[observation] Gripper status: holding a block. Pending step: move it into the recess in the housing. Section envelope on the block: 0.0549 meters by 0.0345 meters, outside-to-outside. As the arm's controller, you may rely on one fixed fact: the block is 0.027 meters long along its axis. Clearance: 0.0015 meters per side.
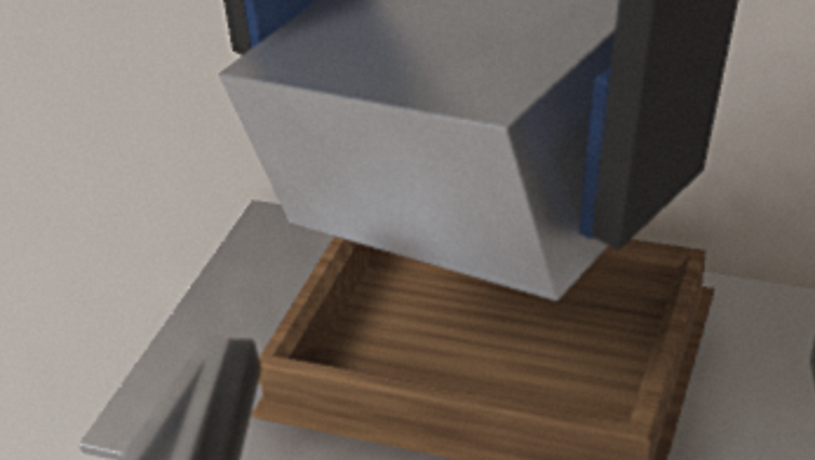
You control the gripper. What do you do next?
Tilt the block's tail end 11° right and 5° towards the camera, pivoting on its bottom. Roll it 20° counterclockwise, as seen from its tail end. Move the block 1.4 mm towards the camera. Then guide it straight in.
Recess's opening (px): (487, 304)
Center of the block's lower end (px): (481, 191)
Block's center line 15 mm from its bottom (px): (453, 106)
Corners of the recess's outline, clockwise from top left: (370, 211), (678, 260), (629, 415), (286, 350)
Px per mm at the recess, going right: 5.9
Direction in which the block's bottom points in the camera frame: [0.24, 0.67, 0.70]
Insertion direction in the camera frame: [0.04, 0.65, 0.76]
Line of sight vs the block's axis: 58°
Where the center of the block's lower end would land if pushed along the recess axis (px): (491, 298)
